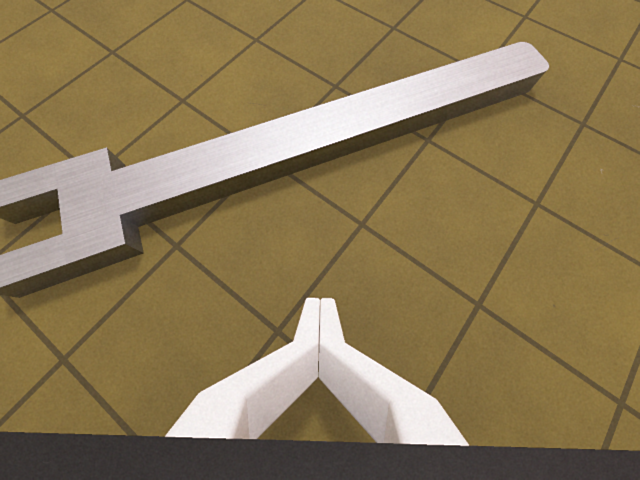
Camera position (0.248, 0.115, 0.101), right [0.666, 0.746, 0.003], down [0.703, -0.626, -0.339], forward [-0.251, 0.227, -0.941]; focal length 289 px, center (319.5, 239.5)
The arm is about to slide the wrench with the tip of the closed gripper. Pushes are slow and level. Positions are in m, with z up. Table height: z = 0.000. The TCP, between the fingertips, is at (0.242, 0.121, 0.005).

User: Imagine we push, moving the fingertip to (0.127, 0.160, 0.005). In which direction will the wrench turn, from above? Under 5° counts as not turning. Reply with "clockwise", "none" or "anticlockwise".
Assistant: clockwise

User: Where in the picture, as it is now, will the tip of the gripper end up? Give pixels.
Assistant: (214, 61)

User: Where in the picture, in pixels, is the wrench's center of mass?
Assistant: (274, 150)

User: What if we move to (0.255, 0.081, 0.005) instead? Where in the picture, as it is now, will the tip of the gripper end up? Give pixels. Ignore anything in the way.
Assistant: (244, 451)

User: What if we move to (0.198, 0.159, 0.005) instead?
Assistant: (317, 163)
